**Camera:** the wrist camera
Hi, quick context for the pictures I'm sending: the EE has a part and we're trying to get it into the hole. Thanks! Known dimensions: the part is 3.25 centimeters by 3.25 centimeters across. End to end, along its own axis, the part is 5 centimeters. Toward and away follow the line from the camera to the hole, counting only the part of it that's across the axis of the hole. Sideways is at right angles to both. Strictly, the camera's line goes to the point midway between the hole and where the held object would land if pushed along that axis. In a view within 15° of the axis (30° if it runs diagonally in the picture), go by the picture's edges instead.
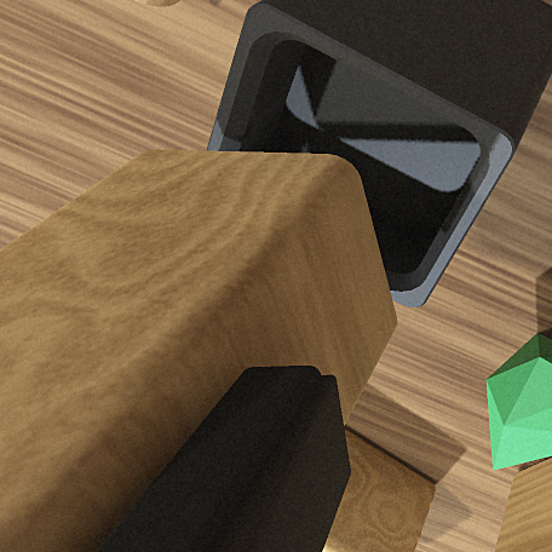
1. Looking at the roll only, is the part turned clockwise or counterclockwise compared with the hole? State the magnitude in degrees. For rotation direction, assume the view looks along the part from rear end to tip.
32 deg counterclockwise
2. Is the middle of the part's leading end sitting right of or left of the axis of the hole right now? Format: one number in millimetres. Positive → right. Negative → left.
-0.8
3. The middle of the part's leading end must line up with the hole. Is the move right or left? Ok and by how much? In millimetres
0.8 mm right
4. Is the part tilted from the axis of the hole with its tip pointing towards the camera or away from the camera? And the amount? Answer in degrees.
0 deg
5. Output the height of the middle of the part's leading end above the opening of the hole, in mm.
9.9
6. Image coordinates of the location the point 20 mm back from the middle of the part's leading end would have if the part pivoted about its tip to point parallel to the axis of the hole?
[175, 358]
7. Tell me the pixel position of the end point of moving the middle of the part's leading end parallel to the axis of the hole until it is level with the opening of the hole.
[312, 203]
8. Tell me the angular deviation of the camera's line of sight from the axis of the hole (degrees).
45
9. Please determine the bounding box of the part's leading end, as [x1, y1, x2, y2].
[140, 150, 398, 328]
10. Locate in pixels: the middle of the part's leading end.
[276, 244]
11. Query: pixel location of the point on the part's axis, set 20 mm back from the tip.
[175, 358]
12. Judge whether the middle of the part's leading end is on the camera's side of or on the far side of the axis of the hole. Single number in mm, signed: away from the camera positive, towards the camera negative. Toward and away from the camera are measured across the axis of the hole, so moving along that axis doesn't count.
8.7
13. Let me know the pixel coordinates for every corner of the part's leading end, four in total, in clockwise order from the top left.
[140, 150], [353, 156], [398, 328], [212, 317]
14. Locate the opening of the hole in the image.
[344, 174]
